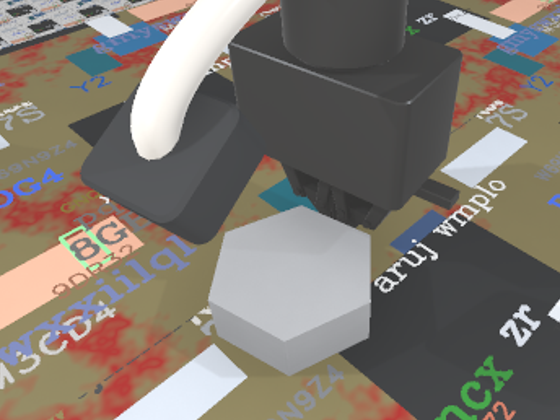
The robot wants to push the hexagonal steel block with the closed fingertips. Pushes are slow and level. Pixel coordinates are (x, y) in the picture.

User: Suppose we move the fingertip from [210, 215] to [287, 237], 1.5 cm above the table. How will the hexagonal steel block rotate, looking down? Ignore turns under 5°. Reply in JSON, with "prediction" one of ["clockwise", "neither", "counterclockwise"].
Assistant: {"prediction": "clockwise"}
